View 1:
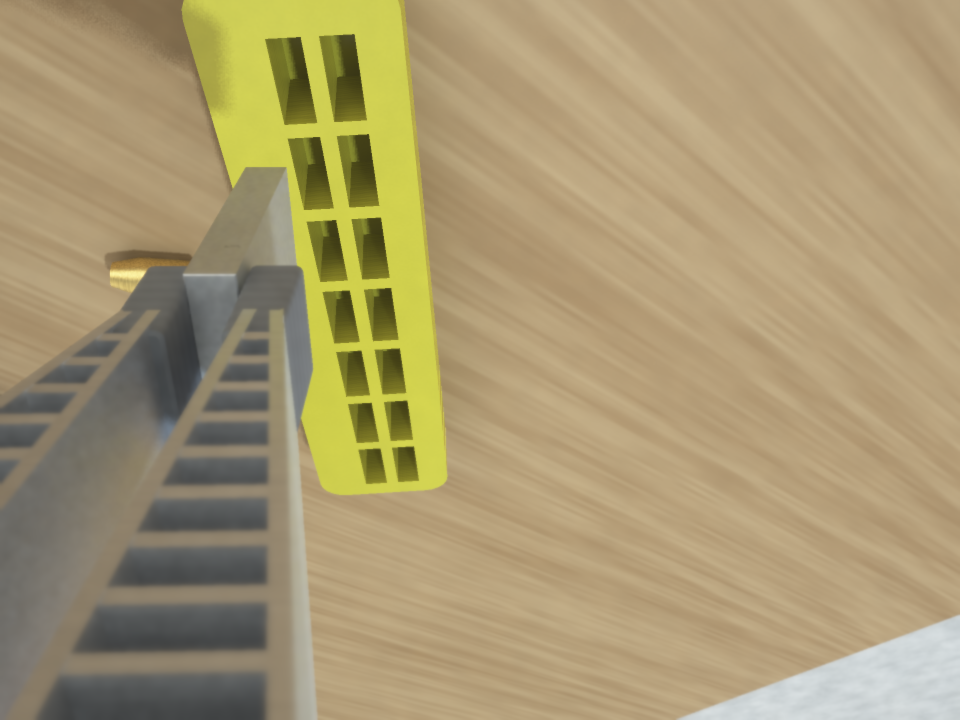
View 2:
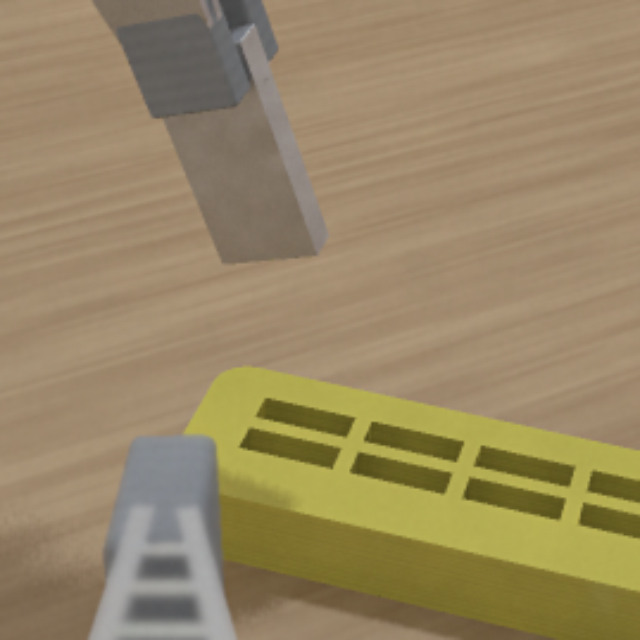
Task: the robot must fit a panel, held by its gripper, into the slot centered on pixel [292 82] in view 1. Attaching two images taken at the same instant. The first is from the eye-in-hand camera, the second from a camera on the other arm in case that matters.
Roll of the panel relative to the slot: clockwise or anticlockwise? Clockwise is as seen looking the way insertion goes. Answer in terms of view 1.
Clockwise
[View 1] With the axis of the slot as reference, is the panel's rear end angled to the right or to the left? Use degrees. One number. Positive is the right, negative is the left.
-7
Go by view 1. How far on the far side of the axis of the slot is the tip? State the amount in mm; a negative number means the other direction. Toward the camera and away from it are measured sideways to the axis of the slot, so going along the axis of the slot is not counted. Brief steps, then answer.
View 1: tip at (272, 223), slot at (292, 82)
View 2: tip at (275, 251), slot at (290, 447)
Let g be the gap along the axis, d the offset away from view 1's camera, and s the offset to the right in view 1
s ≈ -0.4 mm
In view 1 it looks 24.1 mm out along the axis: 0.57 g + 0.82 d = 24.1
In view 2 it looks 37.7 mm out along the axis: 0.76 g - 0.36 d + 0.55 s = 37.7
Solving: g = 48.0 mm, d = -4.0 mm
Answer: -4.0
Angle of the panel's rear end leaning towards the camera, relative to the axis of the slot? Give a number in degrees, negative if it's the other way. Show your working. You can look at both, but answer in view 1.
If it were straight, the panel would be seen about 43° from end-on
It's seen about 24° from end-on
Its rear end leans 43 - 24 = 19° nearer to the camera, so its tip points further from the camera
Answer: 19
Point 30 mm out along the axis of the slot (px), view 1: (281, 175)
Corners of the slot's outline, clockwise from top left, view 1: (264, 38), (300, 37), (317, 123), (284, 124)
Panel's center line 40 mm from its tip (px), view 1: (224, 333)
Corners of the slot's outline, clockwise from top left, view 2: (249, 427), (341, 448), (332, 469), (238, 447)
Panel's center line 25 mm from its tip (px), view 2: (230, 133)
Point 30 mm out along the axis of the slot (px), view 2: (292, 334)
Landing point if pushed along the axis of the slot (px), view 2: (273, 441)
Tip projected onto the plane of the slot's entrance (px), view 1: (292, 65)
